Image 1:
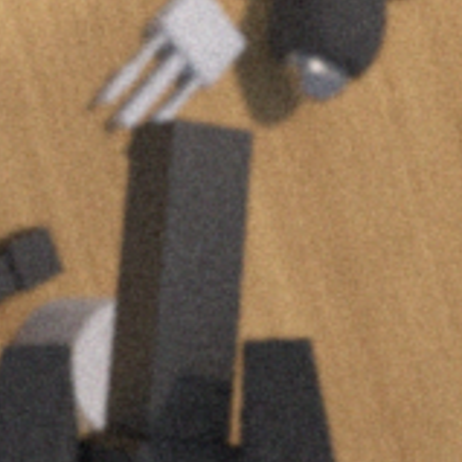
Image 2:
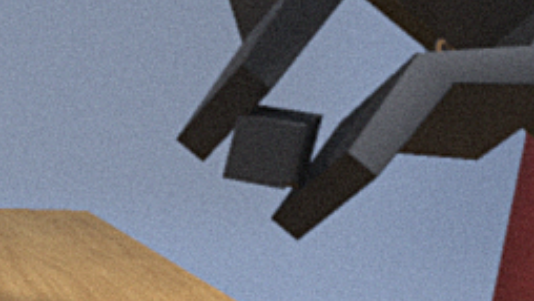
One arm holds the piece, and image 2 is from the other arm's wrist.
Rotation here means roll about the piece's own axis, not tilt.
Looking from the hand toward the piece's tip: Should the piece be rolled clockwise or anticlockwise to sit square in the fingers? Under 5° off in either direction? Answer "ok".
anticlockwise

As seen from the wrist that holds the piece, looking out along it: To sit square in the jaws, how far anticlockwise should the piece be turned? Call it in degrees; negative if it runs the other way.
29

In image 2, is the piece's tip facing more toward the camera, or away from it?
toward
